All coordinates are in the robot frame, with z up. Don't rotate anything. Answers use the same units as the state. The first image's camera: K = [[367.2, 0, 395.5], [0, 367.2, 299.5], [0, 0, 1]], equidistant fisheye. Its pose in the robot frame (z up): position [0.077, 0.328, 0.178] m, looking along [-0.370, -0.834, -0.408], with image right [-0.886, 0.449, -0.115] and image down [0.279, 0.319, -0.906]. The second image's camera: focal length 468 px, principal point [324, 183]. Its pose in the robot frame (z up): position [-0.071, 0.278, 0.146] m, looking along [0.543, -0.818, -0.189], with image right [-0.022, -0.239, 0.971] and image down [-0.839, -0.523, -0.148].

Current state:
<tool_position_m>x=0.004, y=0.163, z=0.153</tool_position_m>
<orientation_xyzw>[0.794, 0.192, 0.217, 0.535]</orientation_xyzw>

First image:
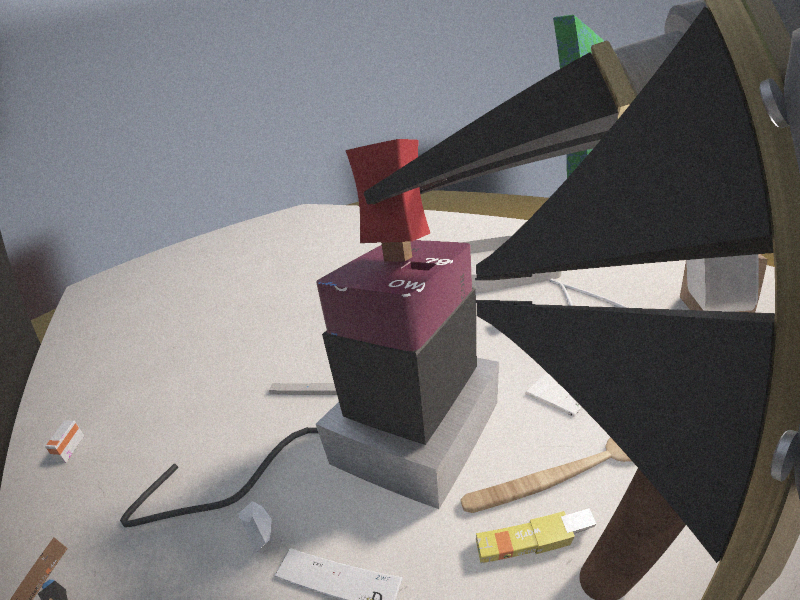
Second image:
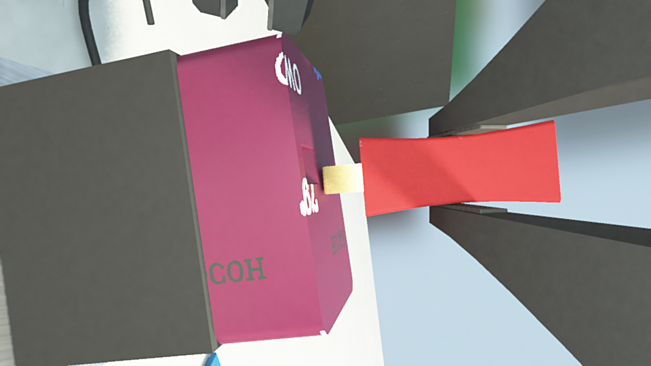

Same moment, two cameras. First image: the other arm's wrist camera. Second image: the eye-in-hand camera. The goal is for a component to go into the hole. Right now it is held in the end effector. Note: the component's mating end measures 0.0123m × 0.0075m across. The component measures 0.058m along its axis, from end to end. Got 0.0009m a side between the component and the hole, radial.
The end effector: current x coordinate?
0.004
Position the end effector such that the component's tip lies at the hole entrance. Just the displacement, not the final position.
x=-0.004, y=0.014, z=-0.001
